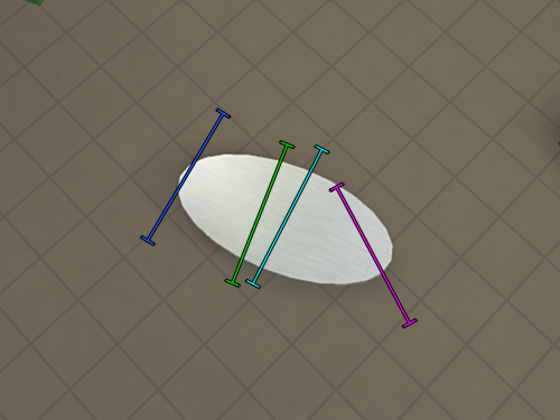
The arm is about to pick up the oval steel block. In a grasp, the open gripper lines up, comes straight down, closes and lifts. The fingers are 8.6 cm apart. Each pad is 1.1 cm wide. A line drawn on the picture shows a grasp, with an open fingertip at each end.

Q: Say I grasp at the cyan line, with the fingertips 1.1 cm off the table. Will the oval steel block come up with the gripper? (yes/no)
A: yes
